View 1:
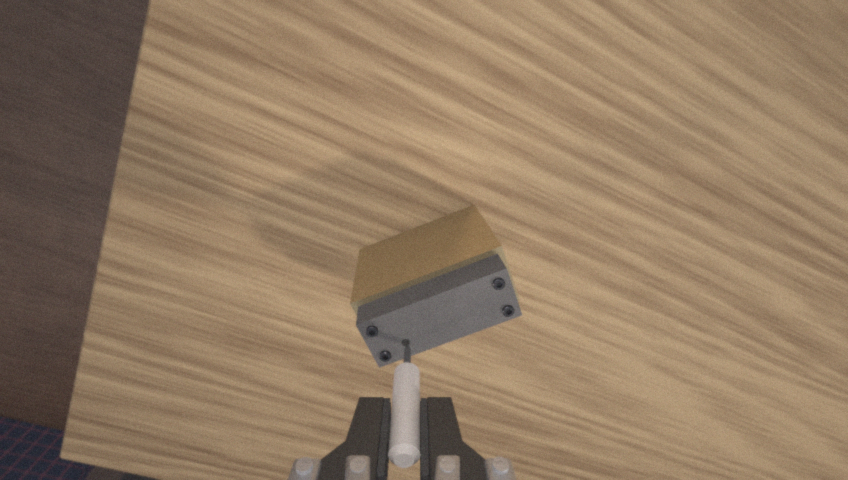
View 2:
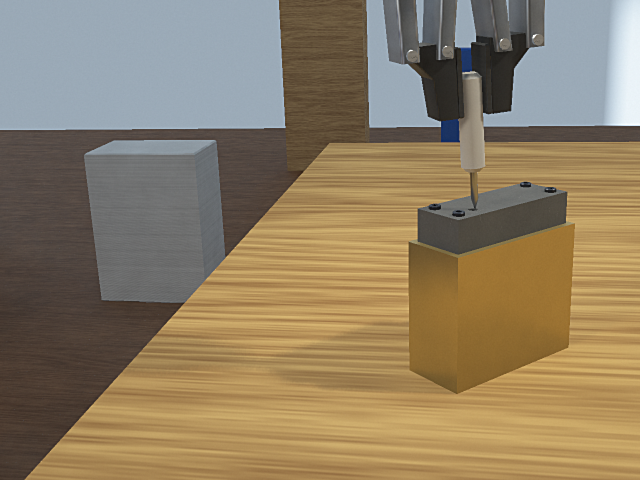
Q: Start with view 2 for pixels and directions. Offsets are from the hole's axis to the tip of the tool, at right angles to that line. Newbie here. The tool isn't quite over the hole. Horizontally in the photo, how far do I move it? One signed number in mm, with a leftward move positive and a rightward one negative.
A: +0.9 mm
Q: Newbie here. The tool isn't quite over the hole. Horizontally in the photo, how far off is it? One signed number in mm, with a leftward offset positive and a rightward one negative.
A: -0.9 mm
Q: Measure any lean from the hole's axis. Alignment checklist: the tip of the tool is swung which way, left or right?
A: right
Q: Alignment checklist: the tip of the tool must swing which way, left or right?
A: left
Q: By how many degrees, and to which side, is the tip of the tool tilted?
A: 3.3° to the right
